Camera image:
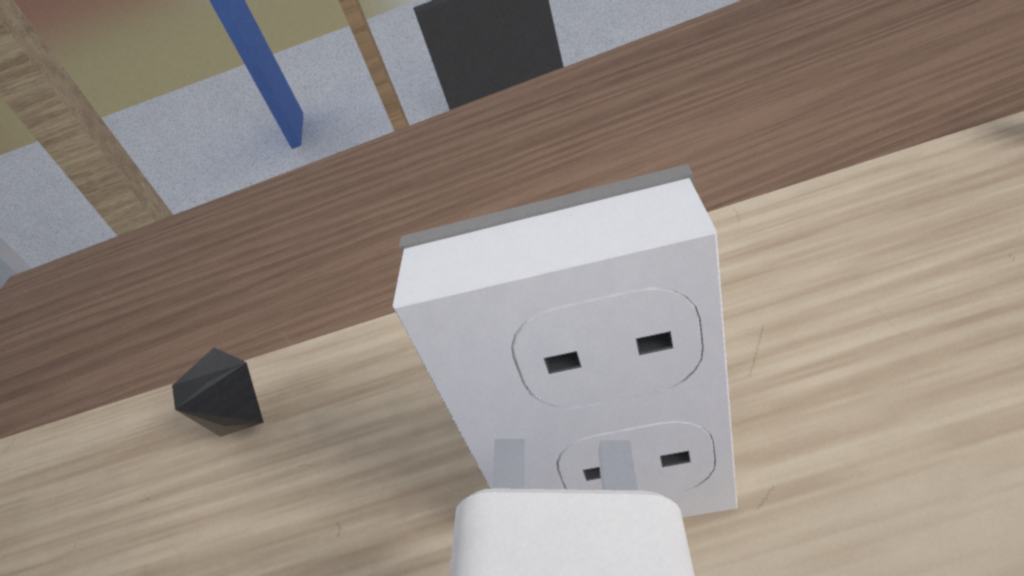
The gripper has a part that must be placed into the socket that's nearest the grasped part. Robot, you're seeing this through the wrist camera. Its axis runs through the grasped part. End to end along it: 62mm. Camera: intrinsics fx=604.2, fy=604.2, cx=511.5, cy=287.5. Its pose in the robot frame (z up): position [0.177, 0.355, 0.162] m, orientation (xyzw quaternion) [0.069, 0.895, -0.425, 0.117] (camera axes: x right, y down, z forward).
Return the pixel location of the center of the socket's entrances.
(608,353)
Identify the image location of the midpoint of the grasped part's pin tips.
(561,443)
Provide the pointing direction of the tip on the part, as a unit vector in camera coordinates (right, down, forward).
[0.02, -0.64, 0.77]
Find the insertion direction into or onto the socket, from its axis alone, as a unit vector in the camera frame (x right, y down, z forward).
[-0.02, -0.63, 0.78]
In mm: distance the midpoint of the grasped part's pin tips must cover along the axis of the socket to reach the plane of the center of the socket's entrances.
22 mm
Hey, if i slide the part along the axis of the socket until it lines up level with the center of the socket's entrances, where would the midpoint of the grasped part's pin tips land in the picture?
(553,367)
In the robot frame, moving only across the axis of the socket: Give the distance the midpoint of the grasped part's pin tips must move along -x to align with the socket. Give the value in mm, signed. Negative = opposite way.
13
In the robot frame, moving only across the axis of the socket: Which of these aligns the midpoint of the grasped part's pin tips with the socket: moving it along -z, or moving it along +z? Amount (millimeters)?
1 mm +z
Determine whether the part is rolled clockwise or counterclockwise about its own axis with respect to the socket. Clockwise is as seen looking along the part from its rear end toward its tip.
clockwise
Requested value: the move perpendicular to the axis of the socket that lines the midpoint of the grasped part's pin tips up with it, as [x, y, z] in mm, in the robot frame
[-13.5, 0.0, 0.9]
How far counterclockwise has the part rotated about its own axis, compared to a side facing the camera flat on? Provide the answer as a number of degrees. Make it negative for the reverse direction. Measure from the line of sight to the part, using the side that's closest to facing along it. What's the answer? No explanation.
-5
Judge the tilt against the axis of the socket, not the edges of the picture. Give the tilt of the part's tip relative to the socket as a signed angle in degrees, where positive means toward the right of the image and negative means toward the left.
+2°
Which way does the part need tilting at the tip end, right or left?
Left
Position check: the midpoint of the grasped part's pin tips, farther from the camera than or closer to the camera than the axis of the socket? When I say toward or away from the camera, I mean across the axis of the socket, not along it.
farther
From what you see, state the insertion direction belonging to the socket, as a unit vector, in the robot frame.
[0.00, -1.00, 0.00]
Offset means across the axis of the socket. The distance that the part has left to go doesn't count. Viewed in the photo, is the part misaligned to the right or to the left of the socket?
Left
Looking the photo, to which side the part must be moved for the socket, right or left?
Right
